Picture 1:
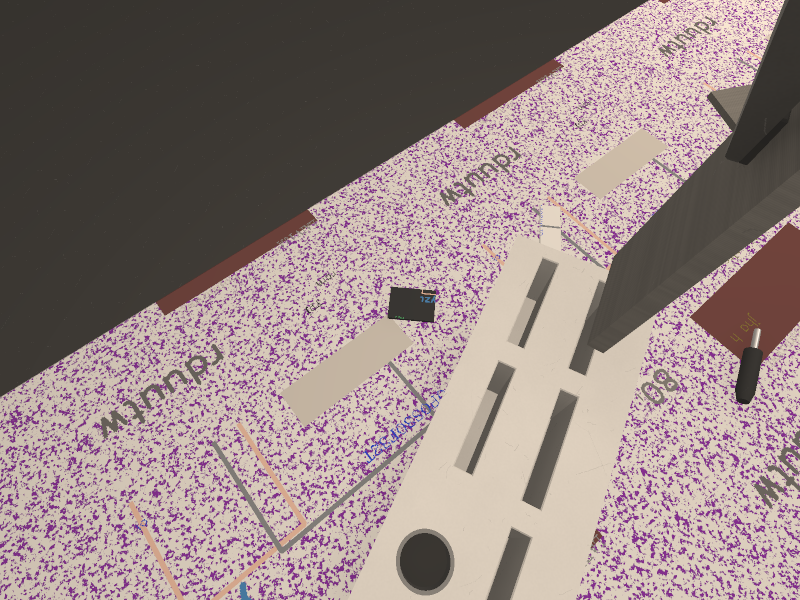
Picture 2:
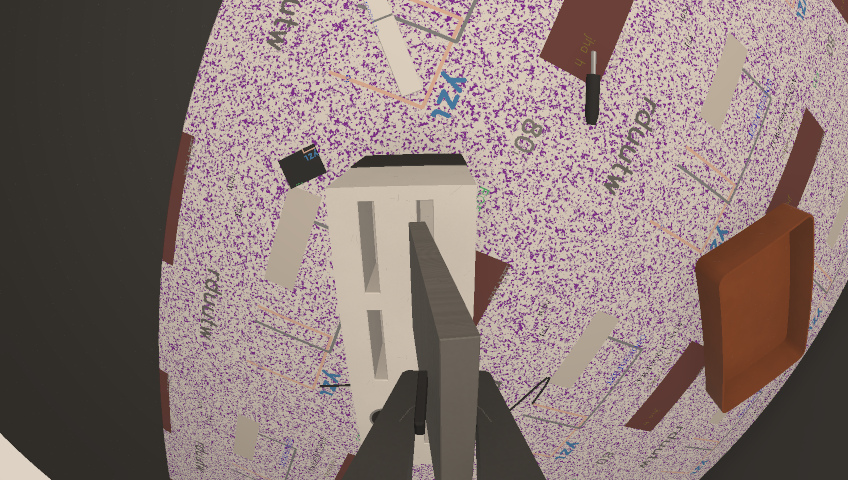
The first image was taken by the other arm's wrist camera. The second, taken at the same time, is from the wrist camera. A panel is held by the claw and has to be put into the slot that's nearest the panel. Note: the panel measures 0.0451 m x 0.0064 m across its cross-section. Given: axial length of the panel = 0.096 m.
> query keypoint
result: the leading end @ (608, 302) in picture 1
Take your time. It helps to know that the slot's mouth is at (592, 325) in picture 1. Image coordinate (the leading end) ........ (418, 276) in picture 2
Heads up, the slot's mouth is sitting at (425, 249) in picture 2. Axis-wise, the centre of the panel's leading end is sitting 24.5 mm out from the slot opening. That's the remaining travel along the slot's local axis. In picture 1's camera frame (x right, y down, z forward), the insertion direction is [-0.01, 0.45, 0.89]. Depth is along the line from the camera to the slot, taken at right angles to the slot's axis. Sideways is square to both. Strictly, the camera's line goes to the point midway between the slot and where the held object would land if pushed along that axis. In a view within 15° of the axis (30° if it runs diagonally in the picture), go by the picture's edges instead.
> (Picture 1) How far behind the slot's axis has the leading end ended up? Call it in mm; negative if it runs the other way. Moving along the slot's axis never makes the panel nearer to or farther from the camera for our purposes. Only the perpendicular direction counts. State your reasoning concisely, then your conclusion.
Picture 1: leading end at (608, 302), slot at (592, 325)
Picture 2: leading end at (418, 276), slot at (425, 249)
Let g be the gap along the axis, d the offset away from picture 1's camera, and s the offset to the right in picture 1
s ≈ -1.5 mm
In picture 1 it looks 10.5 mm out along the axis: 0.53 g + 0.85 d + 0.01 s = 10.5
In picture 2 it looks 11.3 mm out along the axis: 0.36 g - 0.9 d + 0.22 s = 11.3
Solving: g = 24.7 mm, d = -3.0 mm
Final answer: -3.0

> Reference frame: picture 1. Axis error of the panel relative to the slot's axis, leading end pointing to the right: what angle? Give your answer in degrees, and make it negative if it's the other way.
-4

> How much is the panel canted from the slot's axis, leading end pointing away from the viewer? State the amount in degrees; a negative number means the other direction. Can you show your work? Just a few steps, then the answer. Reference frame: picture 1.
If it were straight, the panel would be seen about 35° from end-on
It's seen about 43° from end-on
Its back end leans 43 - 35 = 8° away from the viewer, so its leading end points toward the viewer
Final answer: -8

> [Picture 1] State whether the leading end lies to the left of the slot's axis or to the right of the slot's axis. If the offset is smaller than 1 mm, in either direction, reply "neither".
Left
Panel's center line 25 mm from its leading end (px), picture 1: (648, 266)
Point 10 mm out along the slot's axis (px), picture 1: (601, 315)
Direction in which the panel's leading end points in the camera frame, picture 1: [-0.16, 0.49, 0.86]
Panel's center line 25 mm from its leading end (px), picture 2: (423, 299)
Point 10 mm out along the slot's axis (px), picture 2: (425, 257)
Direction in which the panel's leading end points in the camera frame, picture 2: [-0.09, -0.23, 0.97]
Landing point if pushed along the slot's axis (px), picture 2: (420, 253)
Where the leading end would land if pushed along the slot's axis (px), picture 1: (585, 327)
